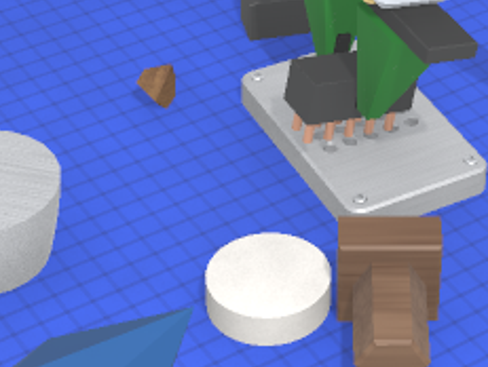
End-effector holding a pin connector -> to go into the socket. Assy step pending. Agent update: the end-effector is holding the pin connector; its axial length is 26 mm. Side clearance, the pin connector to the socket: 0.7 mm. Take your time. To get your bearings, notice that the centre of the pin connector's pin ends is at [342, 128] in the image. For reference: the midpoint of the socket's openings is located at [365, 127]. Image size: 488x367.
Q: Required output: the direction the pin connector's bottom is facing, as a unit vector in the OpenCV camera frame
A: [-0.23, 0.86, 0.46]

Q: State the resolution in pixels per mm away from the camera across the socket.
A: 1.8

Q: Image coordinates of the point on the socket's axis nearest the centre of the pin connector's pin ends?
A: [365, 116]

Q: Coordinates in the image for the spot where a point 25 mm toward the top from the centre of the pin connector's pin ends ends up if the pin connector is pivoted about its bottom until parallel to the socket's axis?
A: [343, 70]

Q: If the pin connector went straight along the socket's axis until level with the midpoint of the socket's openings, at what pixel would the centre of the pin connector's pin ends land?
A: [342, 139]

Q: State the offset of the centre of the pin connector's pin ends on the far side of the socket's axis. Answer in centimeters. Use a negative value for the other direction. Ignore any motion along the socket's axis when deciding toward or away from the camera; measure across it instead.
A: -0.68

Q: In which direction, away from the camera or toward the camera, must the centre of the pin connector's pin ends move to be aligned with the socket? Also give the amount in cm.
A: Away, 0.68 cm

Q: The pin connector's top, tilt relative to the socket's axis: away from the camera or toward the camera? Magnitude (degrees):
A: Away, 6°

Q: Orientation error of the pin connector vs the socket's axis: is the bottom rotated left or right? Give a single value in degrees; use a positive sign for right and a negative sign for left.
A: -9

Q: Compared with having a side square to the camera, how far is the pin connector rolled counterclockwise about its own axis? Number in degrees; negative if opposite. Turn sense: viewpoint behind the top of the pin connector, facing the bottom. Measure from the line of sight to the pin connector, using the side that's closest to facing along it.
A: 35

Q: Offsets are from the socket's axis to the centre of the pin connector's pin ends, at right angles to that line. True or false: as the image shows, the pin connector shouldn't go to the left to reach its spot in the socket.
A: True

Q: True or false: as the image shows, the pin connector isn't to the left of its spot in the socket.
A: False
